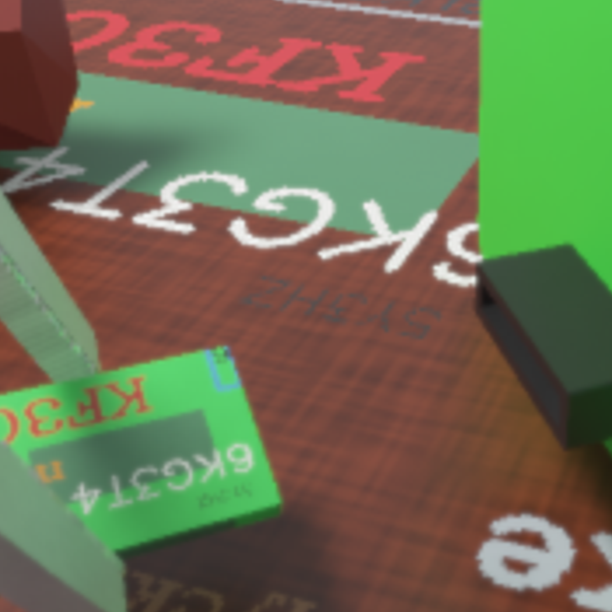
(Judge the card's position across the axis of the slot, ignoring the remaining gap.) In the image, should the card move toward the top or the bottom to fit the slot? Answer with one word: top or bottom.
top
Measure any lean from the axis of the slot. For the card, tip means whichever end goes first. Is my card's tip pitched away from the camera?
Yes.
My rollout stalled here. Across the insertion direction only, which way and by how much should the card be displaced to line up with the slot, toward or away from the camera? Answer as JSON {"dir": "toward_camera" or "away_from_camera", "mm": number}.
{"dir": "toward_camera", "mm": 4.5}
